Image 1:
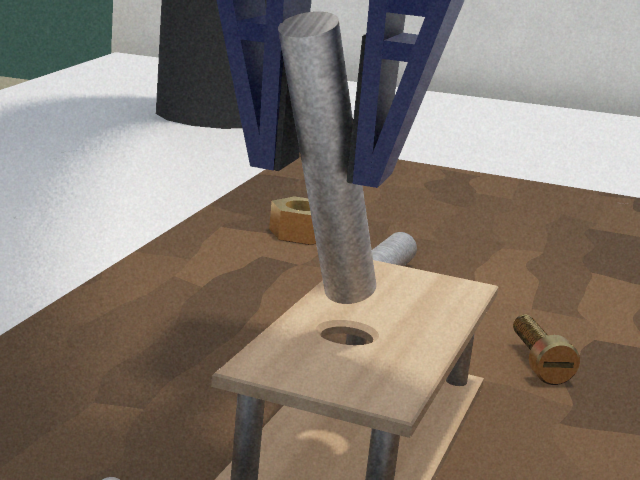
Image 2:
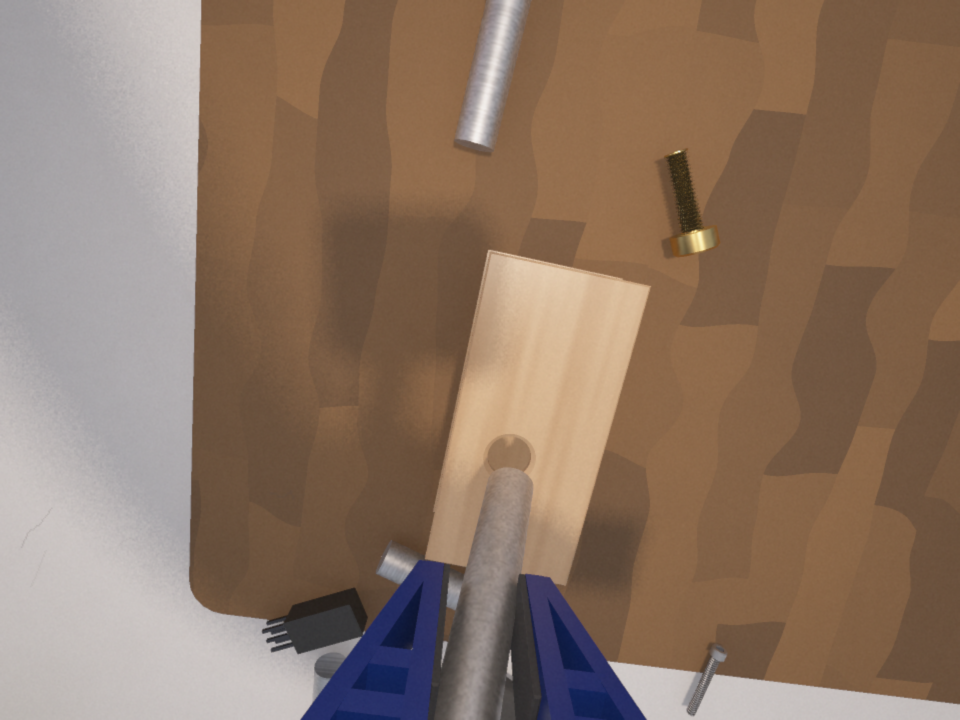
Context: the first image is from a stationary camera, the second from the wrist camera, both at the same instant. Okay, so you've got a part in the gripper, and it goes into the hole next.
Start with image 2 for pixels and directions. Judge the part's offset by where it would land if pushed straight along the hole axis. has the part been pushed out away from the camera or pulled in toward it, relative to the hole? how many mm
pushed out away from the camera, 2 mm

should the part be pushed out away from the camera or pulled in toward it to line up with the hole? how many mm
pulled in toward the camera, 2 mm

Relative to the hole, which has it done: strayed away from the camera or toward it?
away

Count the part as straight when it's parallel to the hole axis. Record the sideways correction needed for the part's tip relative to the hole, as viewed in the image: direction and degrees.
Left, 13°

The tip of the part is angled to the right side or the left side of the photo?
It is angled to the right side.

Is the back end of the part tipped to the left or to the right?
left

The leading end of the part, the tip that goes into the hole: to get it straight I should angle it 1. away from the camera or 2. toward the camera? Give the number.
1

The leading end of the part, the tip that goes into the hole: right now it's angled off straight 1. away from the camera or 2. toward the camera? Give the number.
2

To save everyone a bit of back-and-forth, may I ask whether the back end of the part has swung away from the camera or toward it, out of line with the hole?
Away
